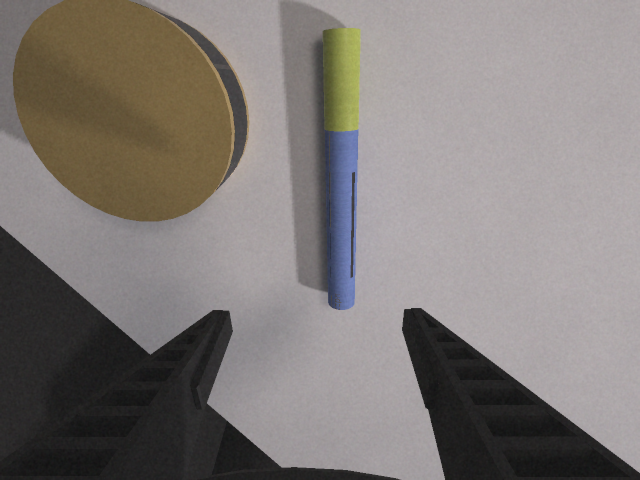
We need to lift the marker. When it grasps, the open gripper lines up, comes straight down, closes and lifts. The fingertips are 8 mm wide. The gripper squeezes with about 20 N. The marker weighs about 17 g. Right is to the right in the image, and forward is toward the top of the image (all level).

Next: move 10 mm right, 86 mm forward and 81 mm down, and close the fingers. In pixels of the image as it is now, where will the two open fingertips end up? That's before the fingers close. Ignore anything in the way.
(281, 29) and (409, 25)

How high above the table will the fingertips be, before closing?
11 mm

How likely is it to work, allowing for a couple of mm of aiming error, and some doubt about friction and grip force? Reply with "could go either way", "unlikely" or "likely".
could go either way
